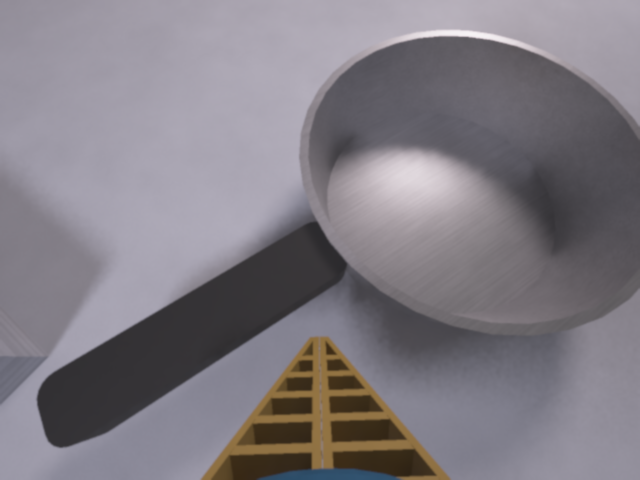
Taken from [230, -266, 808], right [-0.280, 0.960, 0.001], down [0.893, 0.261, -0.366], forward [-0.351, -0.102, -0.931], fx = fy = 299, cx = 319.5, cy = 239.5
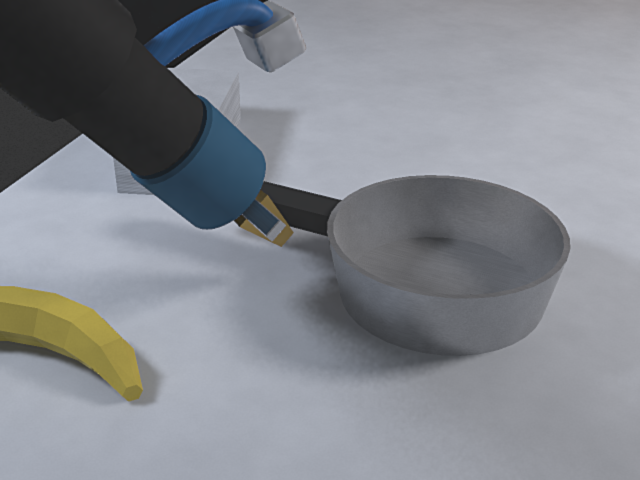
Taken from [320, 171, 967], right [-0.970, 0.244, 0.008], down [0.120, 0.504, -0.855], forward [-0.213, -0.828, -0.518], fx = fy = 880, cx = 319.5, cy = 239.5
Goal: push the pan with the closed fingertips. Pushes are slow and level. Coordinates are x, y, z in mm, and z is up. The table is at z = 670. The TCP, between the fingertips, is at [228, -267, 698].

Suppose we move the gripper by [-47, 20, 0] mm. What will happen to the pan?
It slides along with almost no turn.

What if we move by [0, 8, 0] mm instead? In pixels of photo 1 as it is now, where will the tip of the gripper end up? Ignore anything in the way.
[341, 357]

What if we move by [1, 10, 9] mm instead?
[350, 361]

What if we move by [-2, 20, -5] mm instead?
[375, 361]

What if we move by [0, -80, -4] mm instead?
[120, 288]

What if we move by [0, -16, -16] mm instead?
[282, 339]
